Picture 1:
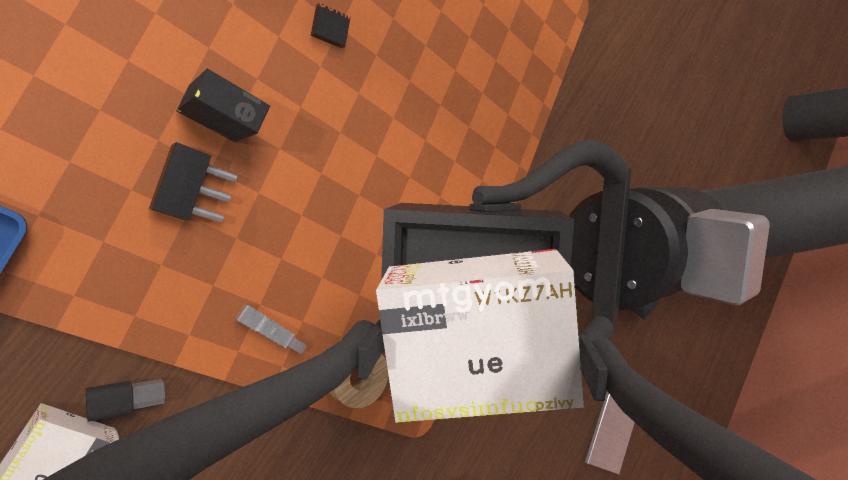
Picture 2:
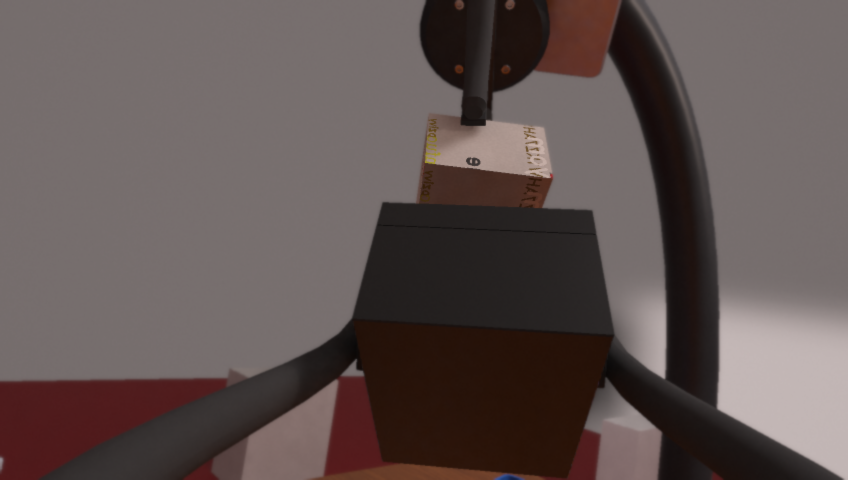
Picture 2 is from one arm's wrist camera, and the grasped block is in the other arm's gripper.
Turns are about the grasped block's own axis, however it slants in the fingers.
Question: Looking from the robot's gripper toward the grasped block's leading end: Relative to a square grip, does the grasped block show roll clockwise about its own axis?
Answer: no
